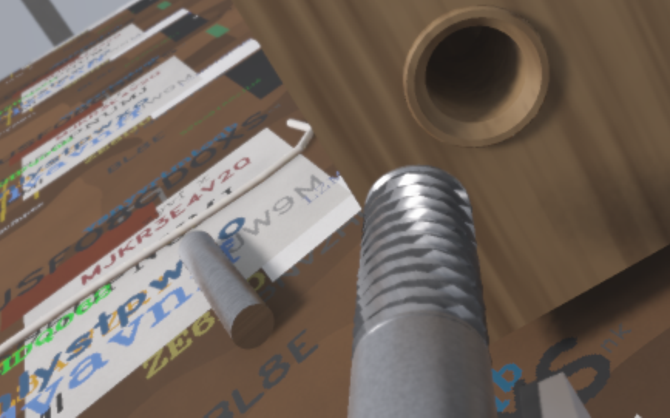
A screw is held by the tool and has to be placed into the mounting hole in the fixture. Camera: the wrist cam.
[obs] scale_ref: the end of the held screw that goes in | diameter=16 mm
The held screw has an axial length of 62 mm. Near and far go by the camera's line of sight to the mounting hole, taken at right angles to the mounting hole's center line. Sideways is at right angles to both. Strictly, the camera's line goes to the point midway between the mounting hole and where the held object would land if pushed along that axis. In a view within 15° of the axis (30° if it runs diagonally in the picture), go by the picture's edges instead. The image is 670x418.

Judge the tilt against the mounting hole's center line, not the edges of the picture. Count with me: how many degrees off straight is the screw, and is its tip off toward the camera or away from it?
4 degrees, toward the camera.
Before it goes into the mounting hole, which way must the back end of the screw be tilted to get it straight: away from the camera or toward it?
The back end must be tilted 4° toward the camera.
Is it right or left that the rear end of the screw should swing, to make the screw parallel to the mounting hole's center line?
Right
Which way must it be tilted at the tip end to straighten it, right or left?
left
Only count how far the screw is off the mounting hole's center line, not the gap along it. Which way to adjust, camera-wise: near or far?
Near.
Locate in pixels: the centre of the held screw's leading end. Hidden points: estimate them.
[417, 207]
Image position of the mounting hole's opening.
[478, 79]
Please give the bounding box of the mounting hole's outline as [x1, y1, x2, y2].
[427, 30, 529, 127]
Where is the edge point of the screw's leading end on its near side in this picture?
[400, 168]
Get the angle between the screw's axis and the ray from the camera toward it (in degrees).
38°
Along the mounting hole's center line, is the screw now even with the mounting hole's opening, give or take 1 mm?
No
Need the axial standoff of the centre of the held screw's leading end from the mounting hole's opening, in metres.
0.0108 m
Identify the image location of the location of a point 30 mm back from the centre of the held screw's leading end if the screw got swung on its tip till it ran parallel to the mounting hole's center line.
[456, 355]
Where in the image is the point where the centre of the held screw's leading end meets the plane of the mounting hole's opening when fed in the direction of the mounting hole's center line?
[408, 171]
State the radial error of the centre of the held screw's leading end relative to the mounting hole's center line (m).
0.0186 m
